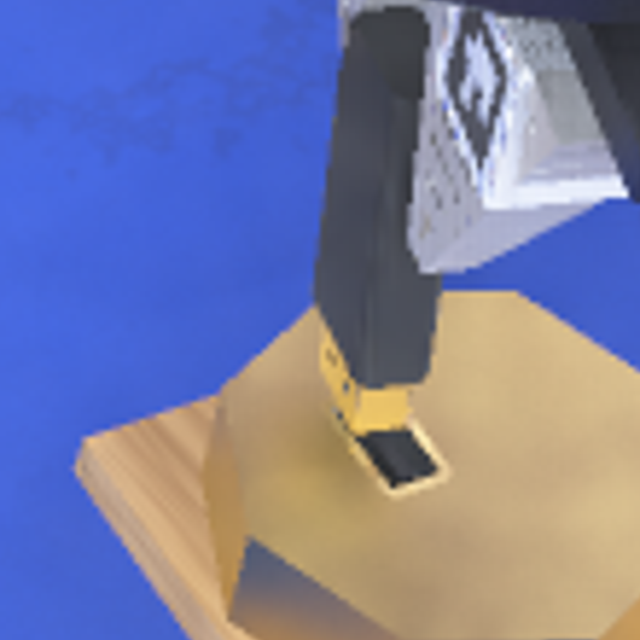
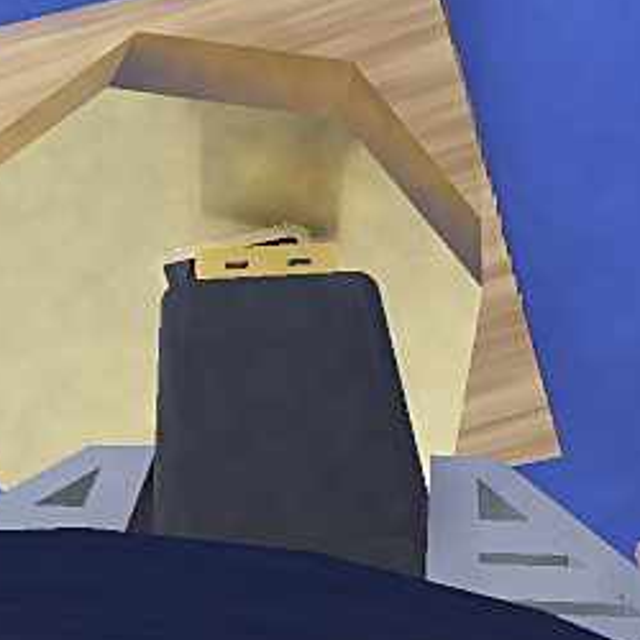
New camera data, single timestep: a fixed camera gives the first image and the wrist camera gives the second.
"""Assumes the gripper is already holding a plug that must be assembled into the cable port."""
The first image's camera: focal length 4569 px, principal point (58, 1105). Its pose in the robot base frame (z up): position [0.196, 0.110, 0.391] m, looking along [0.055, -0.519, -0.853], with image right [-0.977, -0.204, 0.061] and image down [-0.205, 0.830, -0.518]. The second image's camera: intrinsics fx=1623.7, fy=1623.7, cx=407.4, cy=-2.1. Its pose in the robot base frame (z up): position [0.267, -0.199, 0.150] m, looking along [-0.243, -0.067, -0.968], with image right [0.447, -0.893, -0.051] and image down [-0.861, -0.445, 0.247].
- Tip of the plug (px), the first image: (361, 396)
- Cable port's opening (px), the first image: (386, 440)
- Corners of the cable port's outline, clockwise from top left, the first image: (331, 407), (381, 390), (442, 472), (392, 490)
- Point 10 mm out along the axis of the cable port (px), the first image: (405, 375)
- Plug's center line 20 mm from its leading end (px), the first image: (382, 243)
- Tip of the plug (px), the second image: (266, 275)
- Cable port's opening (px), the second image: (238, 280)
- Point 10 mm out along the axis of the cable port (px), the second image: (223, 339)
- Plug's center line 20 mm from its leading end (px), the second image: (278, 395)
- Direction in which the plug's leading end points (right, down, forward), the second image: [-0.13, -0.29, 0.95]
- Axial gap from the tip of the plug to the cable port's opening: 3.9 mm
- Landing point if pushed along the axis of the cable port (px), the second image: (271, 253)
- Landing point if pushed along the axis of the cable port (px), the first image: (354, 421)

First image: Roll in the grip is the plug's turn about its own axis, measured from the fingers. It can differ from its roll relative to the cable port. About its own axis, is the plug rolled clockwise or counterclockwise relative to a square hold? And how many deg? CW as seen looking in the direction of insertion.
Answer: 1° counterclockwise

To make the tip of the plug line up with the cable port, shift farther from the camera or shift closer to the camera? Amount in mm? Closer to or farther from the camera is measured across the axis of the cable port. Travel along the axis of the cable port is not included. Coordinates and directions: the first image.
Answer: 1.4 mm closer

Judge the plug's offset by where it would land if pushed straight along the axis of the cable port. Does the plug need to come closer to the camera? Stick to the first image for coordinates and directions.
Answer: Yes.

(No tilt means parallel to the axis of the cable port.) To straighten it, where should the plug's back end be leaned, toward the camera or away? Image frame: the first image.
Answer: It should be leaned toward the camera.

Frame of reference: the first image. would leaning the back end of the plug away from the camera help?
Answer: no

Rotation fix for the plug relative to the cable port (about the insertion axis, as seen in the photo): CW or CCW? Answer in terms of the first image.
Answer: CCW

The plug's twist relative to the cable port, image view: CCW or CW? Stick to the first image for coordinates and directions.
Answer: CW

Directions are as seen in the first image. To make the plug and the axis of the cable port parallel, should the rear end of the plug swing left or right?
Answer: Right

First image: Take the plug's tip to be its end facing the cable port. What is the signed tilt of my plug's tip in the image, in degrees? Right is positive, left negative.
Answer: 6°
